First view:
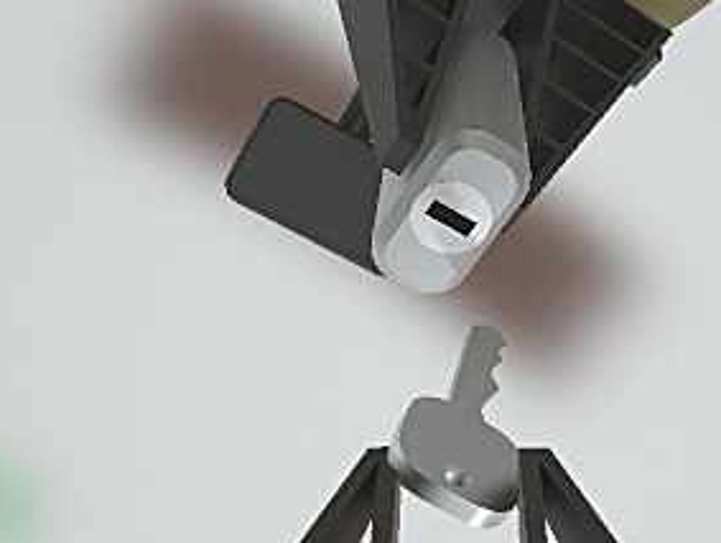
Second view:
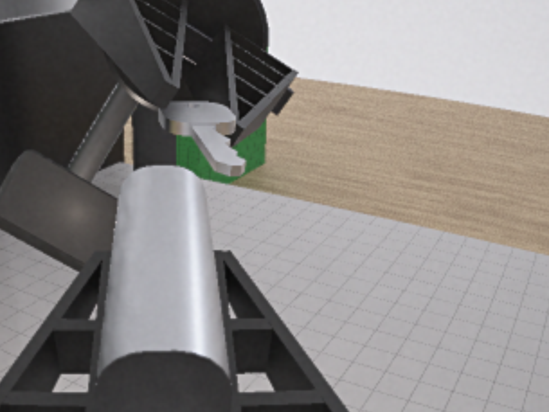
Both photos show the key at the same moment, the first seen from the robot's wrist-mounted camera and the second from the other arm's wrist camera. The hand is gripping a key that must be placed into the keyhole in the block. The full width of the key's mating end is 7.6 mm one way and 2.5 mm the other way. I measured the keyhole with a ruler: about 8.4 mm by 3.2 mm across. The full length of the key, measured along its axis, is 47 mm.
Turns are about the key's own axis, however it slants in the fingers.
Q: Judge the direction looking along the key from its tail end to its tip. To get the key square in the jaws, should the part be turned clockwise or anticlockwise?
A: anticlockwise

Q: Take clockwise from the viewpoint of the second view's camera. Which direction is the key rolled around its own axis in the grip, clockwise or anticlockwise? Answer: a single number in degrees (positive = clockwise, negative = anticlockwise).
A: -29
